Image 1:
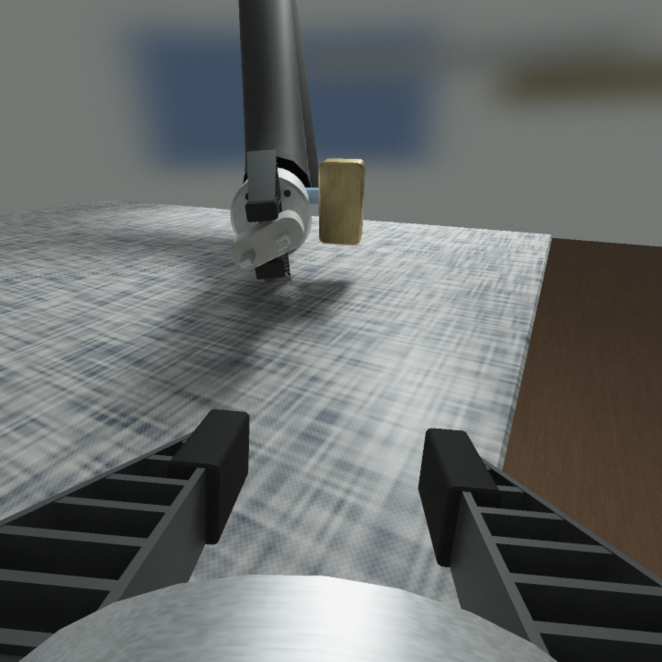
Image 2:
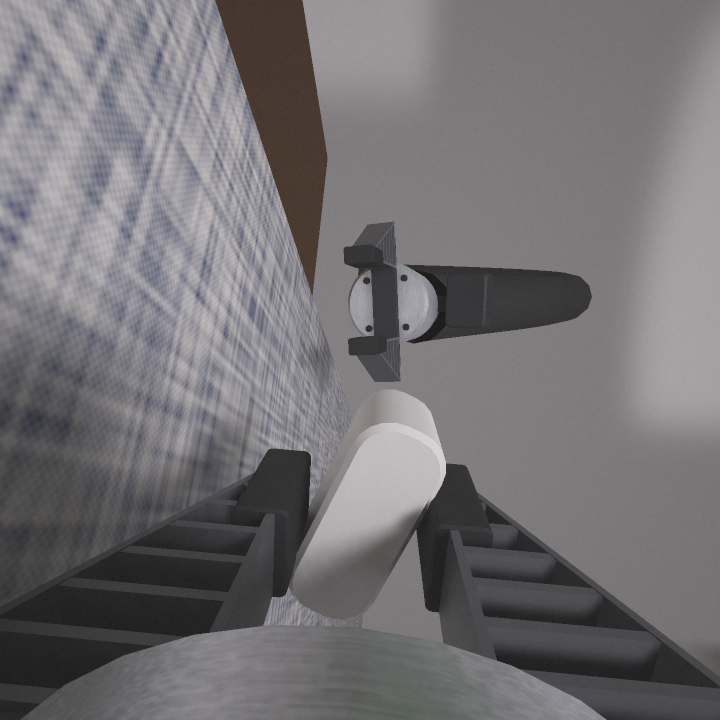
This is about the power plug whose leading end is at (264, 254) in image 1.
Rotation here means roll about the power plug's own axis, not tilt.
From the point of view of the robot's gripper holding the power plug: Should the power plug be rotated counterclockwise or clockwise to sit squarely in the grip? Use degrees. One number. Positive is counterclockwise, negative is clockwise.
21.5
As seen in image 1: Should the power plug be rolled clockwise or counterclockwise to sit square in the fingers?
clockwise
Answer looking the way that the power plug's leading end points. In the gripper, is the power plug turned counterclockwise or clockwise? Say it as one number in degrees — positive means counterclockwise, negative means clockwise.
-21.5
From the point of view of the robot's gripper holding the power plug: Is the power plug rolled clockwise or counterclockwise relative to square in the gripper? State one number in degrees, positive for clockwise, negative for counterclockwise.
21.5
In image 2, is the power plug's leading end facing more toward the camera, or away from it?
away
